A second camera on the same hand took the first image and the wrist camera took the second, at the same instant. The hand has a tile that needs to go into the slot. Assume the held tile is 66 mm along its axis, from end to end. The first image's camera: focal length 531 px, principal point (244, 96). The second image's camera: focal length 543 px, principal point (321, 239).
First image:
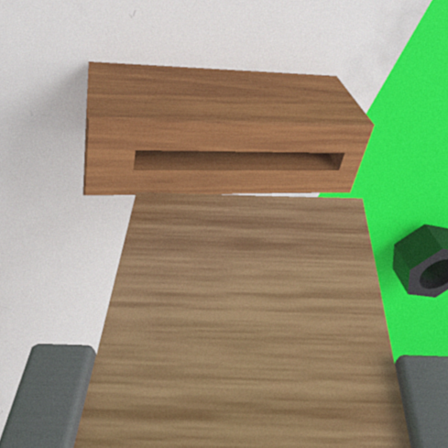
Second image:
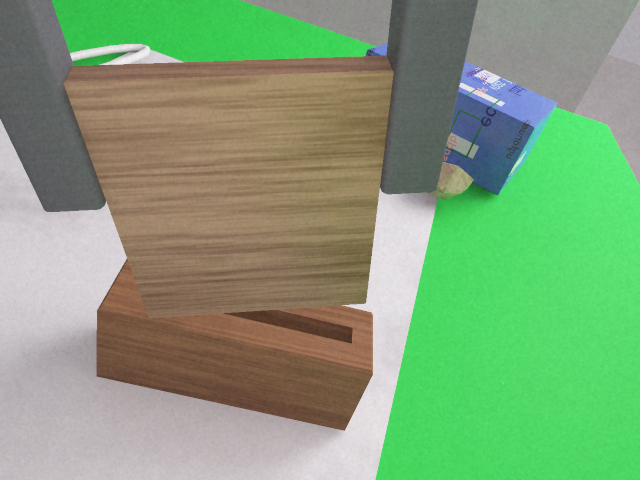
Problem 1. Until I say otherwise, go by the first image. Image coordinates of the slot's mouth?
(244, 161)

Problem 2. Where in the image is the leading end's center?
(248, 202)

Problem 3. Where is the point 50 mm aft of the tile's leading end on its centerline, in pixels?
(243, 423)

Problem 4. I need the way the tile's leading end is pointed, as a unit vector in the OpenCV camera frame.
[0.03, -0.62, 0.79]

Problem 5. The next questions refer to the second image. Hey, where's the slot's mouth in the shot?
(256, 312)

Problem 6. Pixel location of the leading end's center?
(258, 302)

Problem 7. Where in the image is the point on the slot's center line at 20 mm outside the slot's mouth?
(269, 259)

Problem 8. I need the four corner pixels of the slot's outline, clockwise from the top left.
(159, 282), (352, 327), (351, 343), (152, 296)

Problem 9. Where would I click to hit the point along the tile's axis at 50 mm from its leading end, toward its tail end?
(241, 145)

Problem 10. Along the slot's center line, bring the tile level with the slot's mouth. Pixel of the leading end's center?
(252, 327)

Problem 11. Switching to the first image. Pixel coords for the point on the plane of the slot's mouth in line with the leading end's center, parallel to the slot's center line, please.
(240, 177)

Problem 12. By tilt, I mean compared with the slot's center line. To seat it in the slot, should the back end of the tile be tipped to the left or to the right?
right

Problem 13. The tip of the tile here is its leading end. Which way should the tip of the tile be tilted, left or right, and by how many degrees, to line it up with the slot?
Left, 15.7 degrees

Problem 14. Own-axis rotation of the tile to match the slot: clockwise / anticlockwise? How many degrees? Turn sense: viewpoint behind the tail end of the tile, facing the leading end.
Clockwise, 10.8°

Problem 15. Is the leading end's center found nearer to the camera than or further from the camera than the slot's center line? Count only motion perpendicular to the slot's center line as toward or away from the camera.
Further

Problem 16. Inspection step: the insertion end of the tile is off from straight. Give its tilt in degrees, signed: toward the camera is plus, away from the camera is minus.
2.7°

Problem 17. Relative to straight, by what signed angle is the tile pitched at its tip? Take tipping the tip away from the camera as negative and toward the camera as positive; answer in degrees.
+2.7°
